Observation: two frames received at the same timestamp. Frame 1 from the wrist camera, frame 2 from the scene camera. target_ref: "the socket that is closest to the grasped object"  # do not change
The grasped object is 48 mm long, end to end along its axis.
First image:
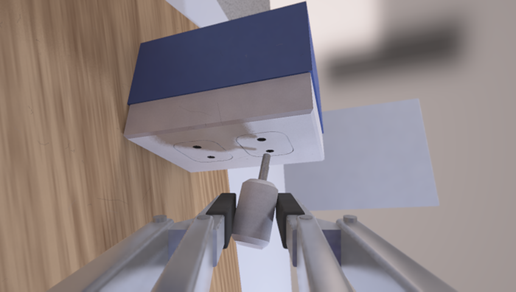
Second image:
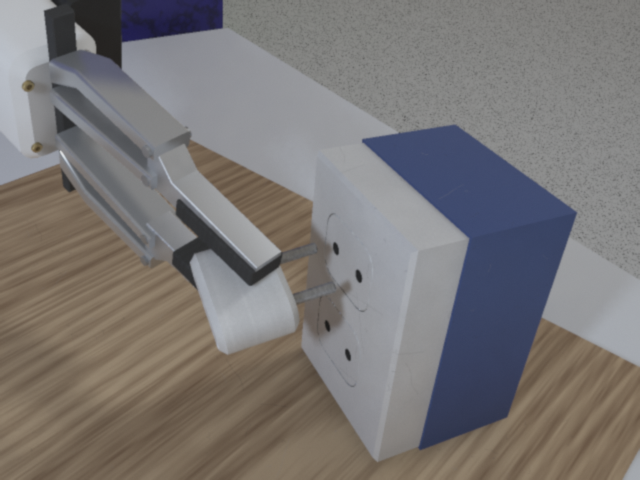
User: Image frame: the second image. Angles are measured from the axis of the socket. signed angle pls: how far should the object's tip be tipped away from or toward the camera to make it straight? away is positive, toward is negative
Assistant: +10°
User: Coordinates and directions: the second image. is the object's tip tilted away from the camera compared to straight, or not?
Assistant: no
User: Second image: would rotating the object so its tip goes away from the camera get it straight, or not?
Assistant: yes
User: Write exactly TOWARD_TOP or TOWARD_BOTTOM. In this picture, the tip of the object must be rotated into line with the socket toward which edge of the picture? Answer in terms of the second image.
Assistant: TOWARD_BOTTOM
